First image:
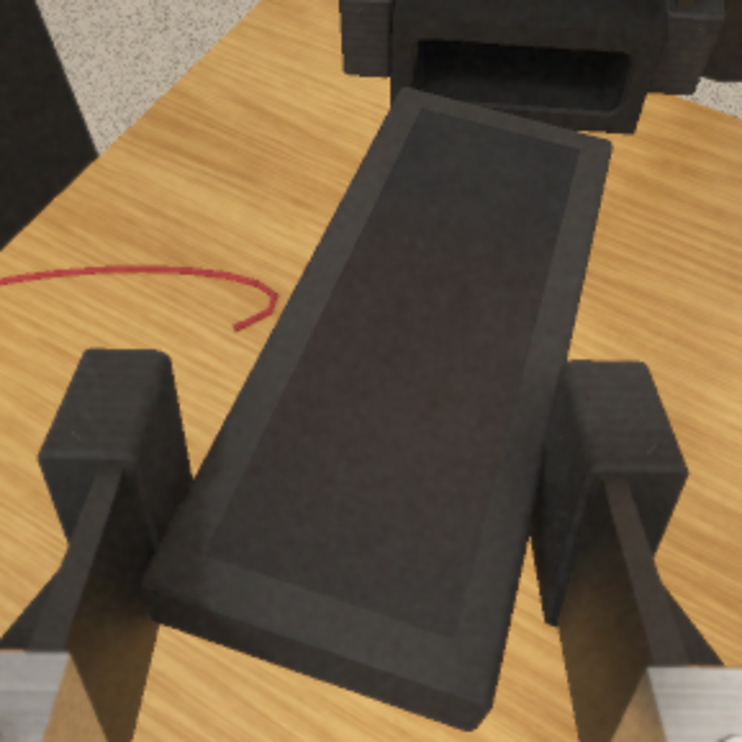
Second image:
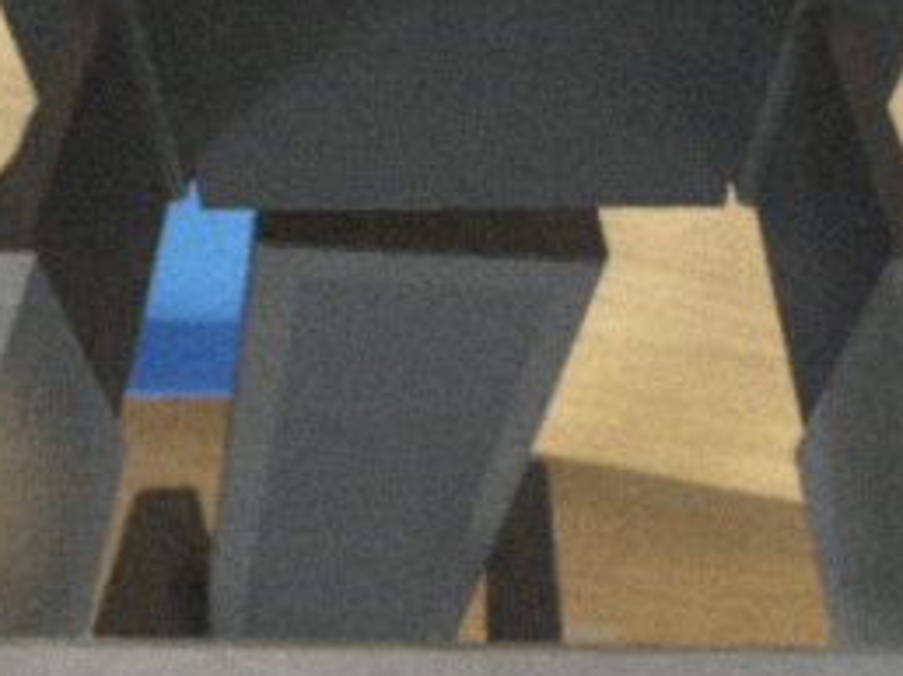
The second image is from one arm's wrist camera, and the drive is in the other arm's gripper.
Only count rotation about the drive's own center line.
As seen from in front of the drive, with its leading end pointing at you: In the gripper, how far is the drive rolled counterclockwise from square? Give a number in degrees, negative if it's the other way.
4

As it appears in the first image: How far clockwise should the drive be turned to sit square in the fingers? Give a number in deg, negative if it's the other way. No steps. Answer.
-4

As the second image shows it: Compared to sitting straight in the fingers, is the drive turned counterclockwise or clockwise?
counterclockwise
